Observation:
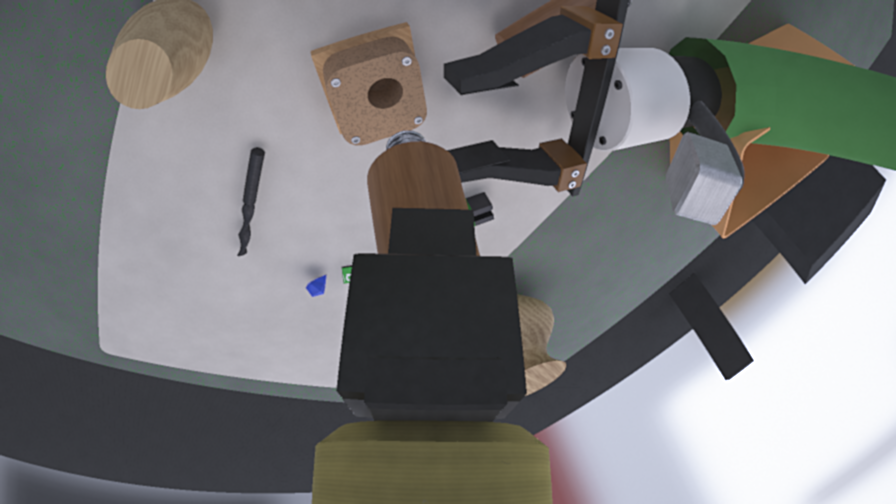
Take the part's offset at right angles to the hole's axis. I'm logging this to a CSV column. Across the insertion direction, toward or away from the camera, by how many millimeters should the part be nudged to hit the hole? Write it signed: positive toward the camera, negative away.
-3.9
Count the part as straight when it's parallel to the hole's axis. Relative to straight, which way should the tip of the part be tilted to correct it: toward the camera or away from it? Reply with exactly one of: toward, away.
toward
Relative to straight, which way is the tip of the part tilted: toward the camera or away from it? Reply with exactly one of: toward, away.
away
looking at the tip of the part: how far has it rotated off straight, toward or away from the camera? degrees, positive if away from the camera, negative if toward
+3°
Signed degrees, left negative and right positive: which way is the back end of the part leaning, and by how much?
-7°
